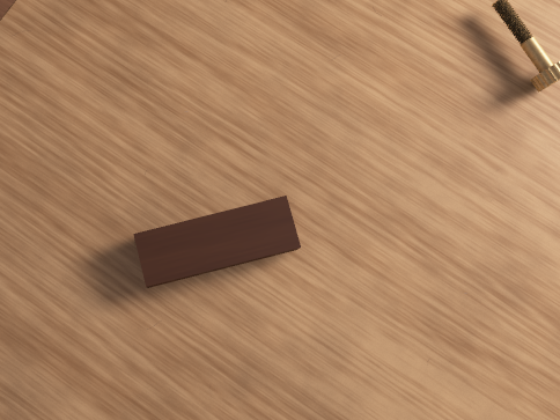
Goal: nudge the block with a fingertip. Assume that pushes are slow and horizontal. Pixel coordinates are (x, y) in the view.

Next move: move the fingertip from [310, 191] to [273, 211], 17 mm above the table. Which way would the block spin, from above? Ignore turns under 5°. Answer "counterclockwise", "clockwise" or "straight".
straight

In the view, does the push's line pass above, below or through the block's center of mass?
Through it

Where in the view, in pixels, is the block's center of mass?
[216, 242]
